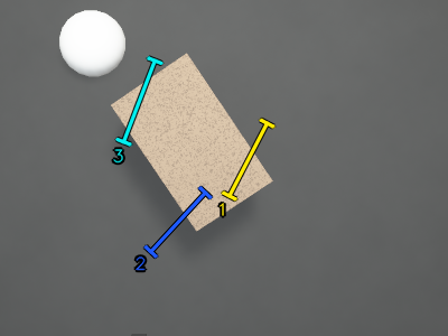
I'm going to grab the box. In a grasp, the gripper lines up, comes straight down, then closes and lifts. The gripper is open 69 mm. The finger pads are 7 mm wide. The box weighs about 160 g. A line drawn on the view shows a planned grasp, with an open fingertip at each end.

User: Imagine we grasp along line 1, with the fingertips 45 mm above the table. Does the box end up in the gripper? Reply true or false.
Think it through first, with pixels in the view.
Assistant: Open fingertips: (229, 195) and (267, 123)
Way in: a finger hits the box at (230, 208).
Answer: false
